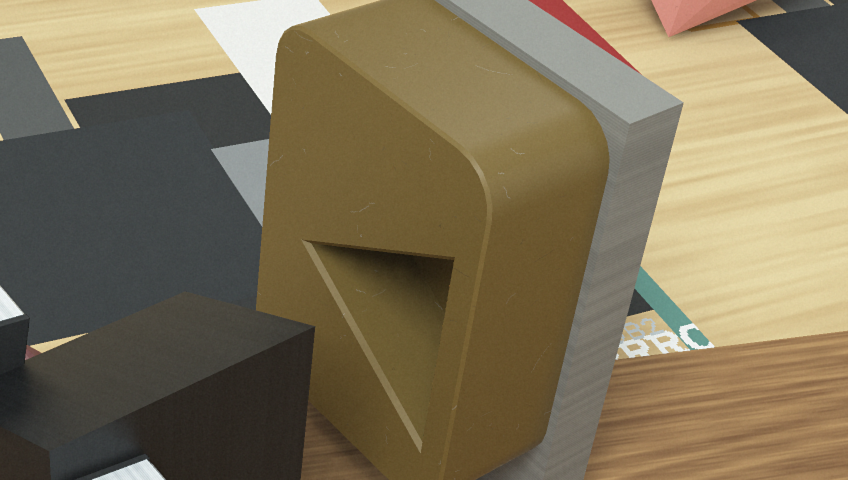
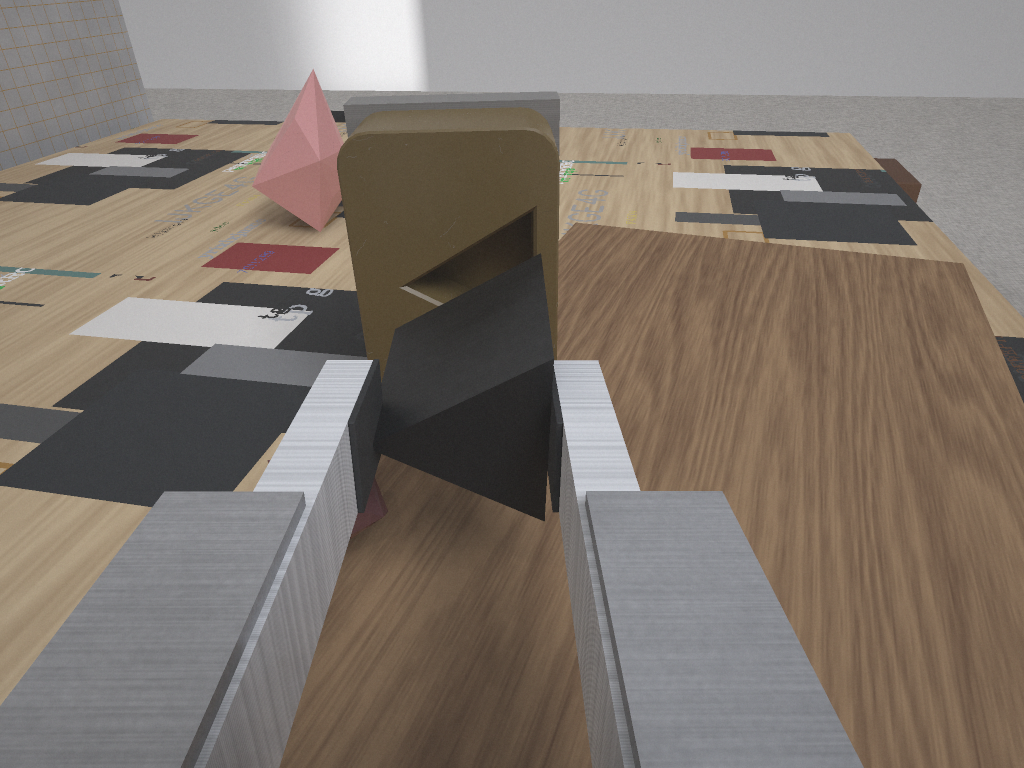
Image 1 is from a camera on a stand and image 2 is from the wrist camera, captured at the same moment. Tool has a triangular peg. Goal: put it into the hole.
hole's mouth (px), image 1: (389, 318)
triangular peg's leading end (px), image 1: (264, 373)
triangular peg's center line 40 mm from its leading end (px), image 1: (60, 471)
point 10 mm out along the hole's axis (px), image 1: (346, 336)
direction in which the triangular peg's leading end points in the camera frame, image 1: [0.77, -0.35, 0.54]
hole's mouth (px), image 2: (491, 285)
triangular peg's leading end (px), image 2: (490, 329)
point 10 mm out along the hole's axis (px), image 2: (491, 299)
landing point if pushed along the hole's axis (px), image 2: (491, 285)
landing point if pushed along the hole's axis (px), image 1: (389, 318)
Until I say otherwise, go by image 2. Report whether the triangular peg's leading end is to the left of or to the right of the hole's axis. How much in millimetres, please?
right, 0.1 mm
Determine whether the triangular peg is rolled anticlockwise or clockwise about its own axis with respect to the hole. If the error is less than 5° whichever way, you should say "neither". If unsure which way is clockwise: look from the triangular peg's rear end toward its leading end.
neither
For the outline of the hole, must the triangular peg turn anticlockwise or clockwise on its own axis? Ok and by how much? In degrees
anticlockwise, 2°
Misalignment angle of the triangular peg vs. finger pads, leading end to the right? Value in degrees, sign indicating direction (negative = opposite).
0
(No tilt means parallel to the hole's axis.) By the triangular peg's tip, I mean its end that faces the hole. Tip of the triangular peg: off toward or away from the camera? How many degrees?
Toward, 2°
